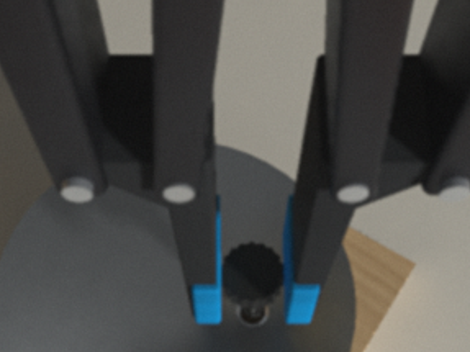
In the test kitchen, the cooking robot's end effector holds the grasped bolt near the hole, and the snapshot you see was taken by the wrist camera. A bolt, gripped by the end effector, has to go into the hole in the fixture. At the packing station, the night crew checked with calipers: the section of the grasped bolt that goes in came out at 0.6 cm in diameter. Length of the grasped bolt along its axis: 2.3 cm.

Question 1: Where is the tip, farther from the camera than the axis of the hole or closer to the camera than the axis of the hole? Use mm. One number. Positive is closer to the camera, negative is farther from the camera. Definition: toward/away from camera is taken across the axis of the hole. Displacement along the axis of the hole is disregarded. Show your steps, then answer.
Tip at (253, 306), hole at (252, 311)
Gap along the axis ≈ 4.3 mm
Pushed straight in, it lands at (252, 312)
Its miss has a component of 1.0 px closer to the camera
Scale that way ≈ 3.69 px/mm
Offset = 1.0 / 3.69 = 0.3 mm
=> 0.3
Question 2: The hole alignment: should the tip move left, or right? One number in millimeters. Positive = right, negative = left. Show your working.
Tip at (253, 306), hole at (252, 311)
Gap along the axis ≈ 4.3 mm
Pushed straight in, it lands at (252, 312)
Its miss has a component of 0.4 px right
Scale that way ≈ 3.92 px/mm
Offset = 0.4 / 3.92 = 0.1 mm
=> -0.1
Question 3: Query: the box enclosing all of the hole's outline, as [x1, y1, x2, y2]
[239, 299, 265, 323]
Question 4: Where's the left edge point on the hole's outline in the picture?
(239, 309)
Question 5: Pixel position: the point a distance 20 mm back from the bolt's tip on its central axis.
(252, 276)
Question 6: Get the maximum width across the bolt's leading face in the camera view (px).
23 px
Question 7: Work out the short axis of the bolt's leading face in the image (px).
22 px
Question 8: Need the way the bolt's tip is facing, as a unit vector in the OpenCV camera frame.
[0.05, 0.30, 0.95]
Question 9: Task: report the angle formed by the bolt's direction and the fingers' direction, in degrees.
3°
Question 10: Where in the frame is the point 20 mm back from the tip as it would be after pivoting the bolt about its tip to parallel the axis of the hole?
(256, 276)
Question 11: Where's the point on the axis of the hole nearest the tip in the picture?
(253, 305)
